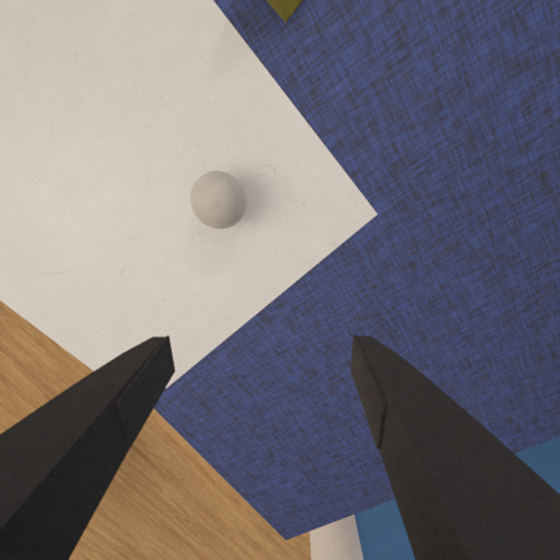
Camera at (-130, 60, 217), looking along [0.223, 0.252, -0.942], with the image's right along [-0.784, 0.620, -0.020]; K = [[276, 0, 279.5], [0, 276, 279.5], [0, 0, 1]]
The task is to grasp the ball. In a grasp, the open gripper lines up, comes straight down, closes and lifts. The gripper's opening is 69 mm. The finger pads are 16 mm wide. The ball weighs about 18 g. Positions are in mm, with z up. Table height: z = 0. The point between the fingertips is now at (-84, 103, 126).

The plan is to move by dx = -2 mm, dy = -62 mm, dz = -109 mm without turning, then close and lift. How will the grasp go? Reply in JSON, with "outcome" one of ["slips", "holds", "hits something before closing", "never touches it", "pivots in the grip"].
{"outcome": "holds"}
